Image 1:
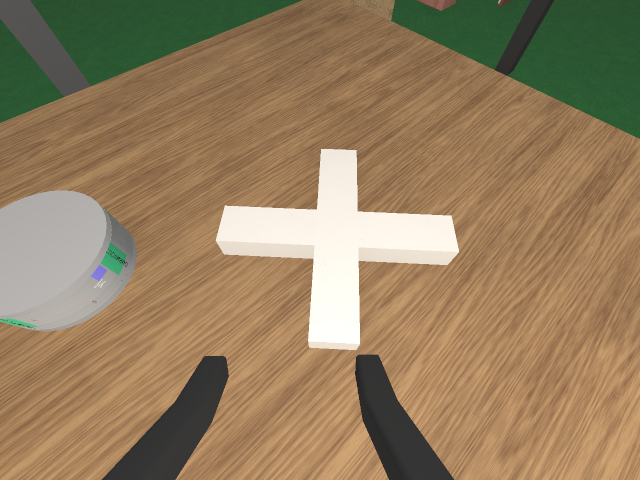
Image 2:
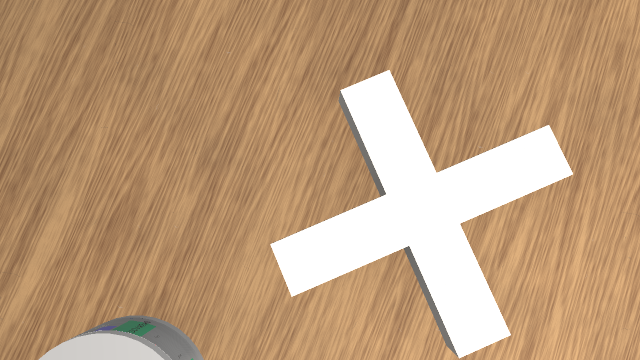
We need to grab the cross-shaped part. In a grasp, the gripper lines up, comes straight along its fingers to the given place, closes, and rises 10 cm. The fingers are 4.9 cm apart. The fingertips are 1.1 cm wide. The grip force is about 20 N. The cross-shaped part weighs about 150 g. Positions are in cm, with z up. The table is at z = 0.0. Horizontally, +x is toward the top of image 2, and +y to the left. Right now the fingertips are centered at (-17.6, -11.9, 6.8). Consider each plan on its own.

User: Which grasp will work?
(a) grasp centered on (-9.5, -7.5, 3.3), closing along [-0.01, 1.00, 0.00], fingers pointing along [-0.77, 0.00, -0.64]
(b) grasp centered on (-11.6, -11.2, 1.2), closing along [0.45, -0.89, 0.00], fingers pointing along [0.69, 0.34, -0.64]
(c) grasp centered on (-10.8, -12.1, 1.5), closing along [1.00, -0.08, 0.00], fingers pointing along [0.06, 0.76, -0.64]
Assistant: (b)

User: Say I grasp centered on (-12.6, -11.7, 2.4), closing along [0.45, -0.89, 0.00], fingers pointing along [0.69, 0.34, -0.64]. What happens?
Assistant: It slips out as the fingers close.

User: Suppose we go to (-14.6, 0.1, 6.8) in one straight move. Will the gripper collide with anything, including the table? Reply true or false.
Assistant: false

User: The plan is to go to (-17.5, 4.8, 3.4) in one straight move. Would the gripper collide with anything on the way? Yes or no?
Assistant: Yes

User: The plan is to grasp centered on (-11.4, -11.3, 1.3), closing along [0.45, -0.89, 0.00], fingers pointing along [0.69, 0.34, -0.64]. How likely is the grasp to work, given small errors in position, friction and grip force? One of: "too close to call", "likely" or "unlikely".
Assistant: likely

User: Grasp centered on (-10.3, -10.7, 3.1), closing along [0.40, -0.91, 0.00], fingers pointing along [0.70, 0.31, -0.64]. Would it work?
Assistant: No.

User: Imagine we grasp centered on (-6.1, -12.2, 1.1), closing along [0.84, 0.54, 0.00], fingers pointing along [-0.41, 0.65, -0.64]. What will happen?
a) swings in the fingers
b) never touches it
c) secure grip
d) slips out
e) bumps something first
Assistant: e

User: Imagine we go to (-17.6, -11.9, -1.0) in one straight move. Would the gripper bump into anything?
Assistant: Yes
